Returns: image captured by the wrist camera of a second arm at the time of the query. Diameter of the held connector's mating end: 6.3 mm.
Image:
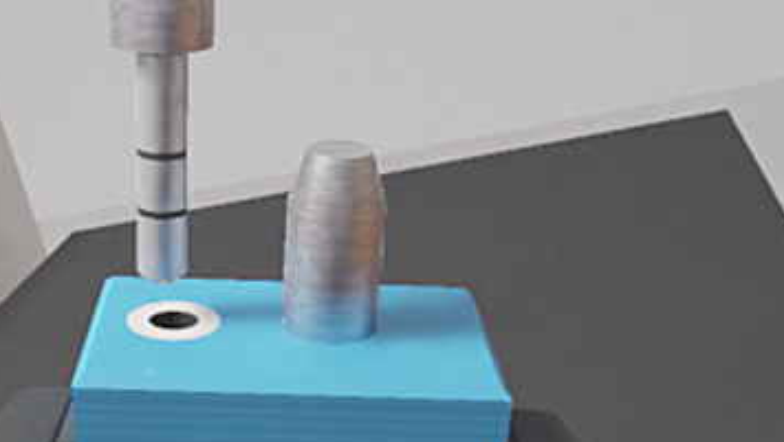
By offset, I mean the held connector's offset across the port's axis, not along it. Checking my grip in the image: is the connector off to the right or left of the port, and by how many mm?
Left, 1.5 mm
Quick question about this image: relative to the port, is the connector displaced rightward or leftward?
It's displaced leftward.
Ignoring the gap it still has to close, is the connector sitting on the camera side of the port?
No
